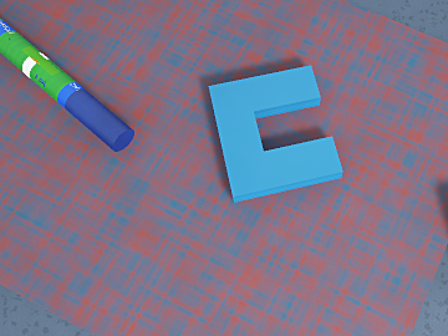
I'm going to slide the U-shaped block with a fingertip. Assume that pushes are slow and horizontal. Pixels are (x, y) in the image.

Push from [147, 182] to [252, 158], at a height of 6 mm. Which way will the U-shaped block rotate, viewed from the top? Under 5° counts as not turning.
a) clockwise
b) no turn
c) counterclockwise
c
